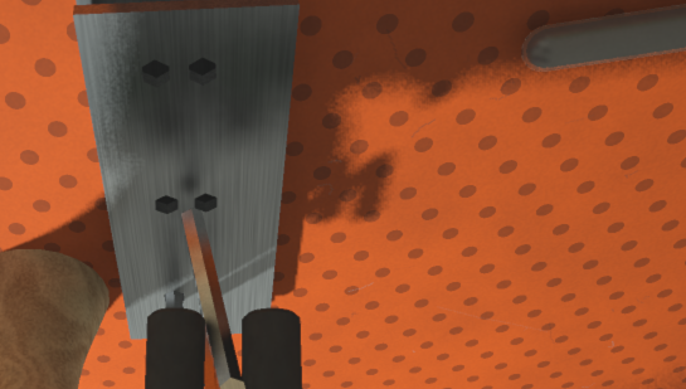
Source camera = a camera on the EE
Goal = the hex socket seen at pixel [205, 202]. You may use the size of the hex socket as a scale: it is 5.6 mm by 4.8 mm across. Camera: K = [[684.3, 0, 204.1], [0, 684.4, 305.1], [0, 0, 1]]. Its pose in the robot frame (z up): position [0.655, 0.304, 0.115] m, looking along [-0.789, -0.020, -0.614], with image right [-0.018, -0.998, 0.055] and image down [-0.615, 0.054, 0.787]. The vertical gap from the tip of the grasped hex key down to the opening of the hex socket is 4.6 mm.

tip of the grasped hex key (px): [191, 214]
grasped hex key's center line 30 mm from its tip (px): [221, 345]
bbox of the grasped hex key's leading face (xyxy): [180, 207, 201, 220]
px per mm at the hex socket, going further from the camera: 3.5
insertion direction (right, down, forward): [-0.05, -0.79, 0.61]
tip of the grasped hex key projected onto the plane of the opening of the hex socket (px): [190, 198]
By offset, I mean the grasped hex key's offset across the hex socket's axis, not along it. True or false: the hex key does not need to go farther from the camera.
False
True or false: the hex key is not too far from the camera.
True
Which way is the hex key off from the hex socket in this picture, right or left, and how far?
Left, 3.2 mm
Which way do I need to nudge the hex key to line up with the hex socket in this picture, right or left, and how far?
Right, 3.2 mm
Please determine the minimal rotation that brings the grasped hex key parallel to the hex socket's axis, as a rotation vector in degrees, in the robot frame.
[-8, 11, 0]
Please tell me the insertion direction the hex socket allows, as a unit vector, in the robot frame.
[0.00, 0.00, -1.00]
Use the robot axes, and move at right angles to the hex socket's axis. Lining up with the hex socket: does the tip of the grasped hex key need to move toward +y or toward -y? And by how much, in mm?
-y, 3.2 mm
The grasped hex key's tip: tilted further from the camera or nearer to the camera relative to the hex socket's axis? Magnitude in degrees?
nearer, 11.3°
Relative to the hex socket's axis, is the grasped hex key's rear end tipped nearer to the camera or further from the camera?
further
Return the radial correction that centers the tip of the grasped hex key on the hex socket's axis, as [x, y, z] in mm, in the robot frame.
[-1.4, -3.2, 0.0]
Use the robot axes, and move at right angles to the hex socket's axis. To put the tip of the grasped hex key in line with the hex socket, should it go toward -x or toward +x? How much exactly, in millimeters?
-x, 1.4 mm
